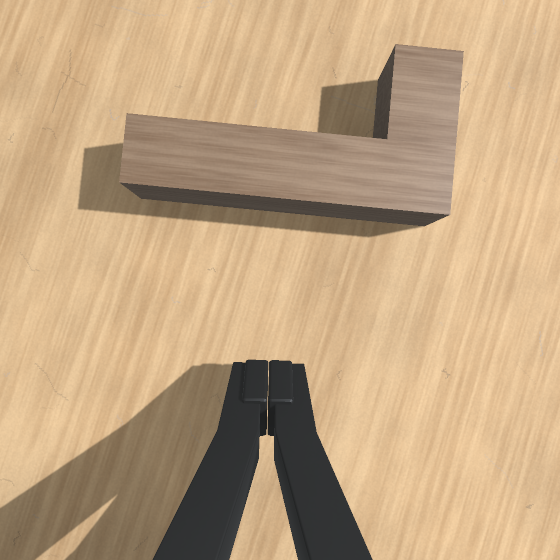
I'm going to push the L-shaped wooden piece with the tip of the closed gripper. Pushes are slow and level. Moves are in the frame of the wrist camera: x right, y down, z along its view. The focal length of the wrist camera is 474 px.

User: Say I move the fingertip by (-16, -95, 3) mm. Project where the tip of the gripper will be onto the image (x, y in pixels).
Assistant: (218, 75)

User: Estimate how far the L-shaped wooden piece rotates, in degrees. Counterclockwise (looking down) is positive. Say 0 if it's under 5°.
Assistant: -41

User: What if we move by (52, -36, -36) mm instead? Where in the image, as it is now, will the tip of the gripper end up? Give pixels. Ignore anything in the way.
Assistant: (483, 258)
